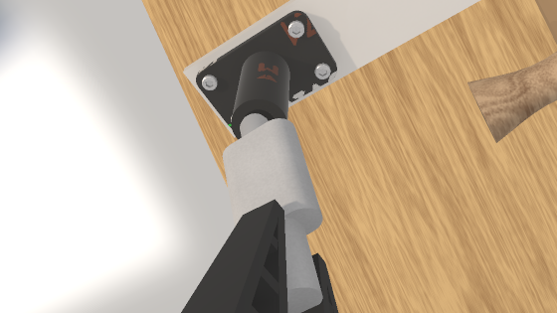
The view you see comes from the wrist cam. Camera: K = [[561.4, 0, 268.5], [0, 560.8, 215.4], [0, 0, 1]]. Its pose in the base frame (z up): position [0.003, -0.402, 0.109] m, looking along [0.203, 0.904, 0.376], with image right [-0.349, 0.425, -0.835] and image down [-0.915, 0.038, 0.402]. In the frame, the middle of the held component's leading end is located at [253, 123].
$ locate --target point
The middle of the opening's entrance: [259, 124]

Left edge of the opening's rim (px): [243, 122]
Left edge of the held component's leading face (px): [241, 123]
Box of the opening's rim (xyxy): [242, 110, 275, 139]
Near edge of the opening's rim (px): [261, 110]
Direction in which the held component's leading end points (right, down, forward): [-0.17, -0.76, 0.63]
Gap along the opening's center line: 4.6 mm
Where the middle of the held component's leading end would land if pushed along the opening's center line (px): [254, 116]
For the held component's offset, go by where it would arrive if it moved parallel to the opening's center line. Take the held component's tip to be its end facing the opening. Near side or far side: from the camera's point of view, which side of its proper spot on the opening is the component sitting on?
Near side
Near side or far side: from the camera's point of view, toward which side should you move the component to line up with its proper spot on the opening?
Far side
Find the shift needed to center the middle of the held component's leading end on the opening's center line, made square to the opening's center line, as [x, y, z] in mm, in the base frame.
[-2.5, 2.6, 0.5]
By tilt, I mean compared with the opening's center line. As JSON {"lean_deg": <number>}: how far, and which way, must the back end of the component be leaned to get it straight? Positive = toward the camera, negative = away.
{"lean_deg": 10}
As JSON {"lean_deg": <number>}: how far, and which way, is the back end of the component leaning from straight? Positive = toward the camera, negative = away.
{"lean_deg": -10}
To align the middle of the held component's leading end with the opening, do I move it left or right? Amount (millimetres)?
Right, 1.9 mm
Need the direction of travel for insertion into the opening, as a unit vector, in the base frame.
[0.71, 0.70, 0.00]
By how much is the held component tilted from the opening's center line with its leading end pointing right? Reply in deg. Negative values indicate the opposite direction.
-14
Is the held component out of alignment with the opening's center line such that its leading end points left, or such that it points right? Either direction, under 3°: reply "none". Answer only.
Left
